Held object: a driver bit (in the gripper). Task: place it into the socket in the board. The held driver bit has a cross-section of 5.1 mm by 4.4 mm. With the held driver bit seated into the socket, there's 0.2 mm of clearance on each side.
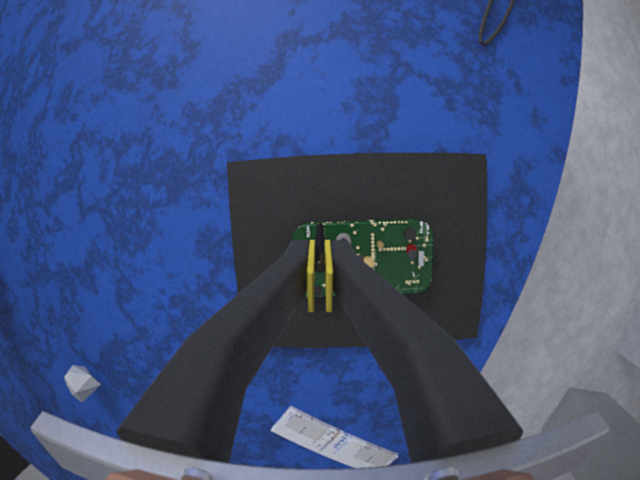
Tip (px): x=320, y=226
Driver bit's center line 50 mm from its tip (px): x=320, y=249
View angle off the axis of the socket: 10°
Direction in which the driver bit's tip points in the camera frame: [0.00, -0.25, 0.97]
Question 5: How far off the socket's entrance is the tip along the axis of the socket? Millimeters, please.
Hard to tell from nearly end-on: about 0 to 10 mm. A side view would help.
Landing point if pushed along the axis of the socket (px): x=320, y=225
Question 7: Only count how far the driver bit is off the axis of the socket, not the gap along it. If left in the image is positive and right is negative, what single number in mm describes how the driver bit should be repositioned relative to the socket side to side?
-14.5 mm
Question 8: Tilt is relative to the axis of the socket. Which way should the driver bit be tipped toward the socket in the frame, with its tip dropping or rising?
dropping
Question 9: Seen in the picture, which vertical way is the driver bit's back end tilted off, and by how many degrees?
Down, 5°
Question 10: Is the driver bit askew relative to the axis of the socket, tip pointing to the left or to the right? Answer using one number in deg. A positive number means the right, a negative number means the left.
-4
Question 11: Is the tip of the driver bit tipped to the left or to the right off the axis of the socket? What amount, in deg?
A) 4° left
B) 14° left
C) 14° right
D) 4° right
A
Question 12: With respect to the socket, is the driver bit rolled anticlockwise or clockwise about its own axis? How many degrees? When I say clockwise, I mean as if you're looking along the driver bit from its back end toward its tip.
Hard to tell from this view: probably between 28° clockwise and 2° anticlockwise. I'd look again from closer, or from another side.
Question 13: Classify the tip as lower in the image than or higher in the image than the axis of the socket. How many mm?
Higher, 10.3 mm
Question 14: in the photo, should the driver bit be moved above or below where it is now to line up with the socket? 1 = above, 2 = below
2
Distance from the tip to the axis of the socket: 17.8 mm
